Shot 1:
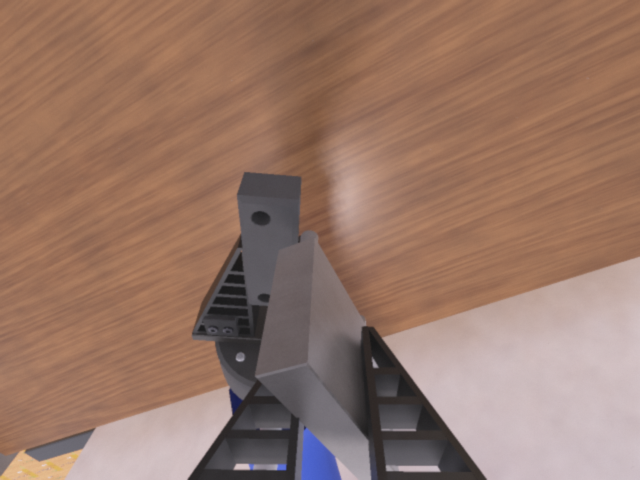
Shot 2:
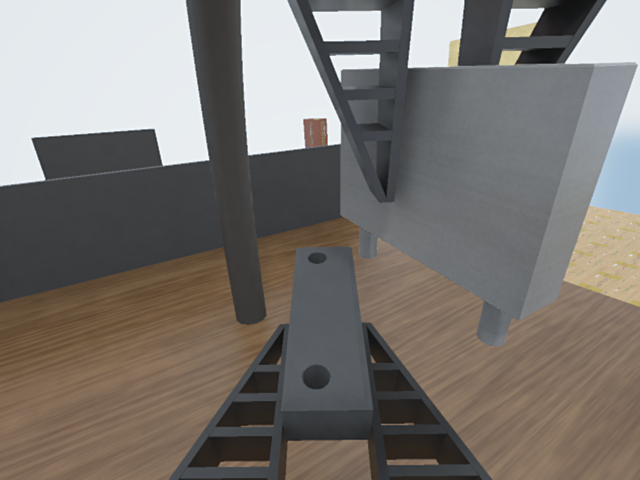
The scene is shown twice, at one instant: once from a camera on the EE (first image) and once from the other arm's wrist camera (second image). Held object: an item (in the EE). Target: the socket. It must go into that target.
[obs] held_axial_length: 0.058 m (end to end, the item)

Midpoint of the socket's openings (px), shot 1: [263, 263]
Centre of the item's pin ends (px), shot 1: [336, 281]
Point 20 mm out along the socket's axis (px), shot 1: [255, 304]
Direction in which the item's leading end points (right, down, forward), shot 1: [0.02, -0.59, 0.80]
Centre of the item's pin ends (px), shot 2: [417, 289]
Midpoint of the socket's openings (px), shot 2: [317, 305]
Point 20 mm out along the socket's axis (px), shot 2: [315, 252]
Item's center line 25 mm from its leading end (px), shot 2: [427, 208]
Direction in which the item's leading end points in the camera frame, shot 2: [0.03, 0.89, 0.45]
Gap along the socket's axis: 6.3 mm
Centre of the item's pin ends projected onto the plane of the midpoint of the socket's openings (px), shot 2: [414, 304]
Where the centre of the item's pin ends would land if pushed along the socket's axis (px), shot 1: [336, 269]

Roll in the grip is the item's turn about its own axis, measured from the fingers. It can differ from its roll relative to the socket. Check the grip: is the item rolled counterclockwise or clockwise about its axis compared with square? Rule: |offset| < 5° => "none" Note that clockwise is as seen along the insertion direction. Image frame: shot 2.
Counterclockwise

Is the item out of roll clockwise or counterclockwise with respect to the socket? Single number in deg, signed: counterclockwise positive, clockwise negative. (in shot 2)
30

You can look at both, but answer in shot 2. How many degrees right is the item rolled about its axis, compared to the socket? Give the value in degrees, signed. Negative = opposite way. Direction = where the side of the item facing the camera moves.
30

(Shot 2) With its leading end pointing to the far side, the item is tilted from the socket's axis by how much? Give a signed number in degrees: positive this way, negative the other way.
-8

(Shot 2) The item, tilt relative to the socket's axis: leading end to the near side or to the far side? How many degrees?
8° to the near side

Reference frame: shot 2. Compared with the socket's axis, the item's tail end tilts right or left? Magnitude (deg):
2° left

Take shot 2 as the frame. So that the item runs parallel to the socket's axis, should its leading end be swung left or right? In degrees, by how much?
2° left

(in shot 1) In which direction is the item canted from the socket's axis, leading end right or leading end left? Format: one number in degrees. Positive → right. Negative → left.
0
